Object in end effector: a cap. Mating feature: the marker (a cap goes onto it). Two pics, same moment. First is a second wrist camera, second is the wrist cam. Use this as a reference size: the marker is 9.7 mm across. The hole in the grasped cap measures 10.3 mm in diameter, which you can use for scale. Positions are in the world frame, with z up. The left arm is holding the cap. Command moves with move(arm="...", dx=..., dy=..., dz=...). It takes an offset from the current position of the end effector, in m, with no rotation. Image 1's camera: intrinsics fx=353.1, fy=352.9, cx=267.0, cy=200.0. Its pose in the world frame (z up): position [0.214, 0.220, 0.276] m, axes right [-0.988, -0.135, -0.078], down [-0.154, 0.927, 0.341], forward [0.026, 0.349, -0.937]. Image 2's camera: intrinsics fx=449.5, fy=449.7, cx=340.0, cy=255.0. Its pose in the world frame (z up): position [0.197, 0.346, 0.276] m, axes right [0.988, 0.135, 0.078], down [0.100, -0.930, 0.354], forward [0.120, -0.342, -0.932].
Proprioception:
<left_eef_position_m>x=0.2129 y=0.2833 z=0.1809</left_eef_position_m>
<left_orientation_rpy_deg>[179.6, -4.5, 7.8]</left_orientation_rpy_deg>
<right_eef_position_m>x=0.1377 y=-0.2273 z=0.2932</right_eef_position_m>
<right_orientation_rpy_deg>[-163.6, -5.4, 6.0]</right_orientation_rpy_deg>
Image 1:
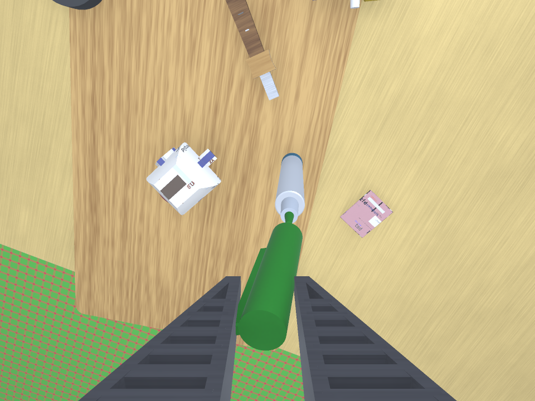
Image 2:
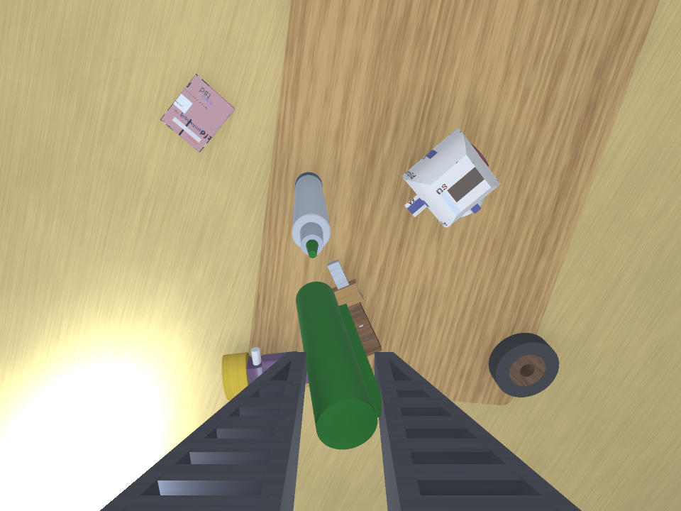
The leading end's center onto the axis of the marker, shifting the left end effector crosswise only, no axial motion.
move(arm="left", dx=-0.0010, dy=0.0056, dz=0.0000)
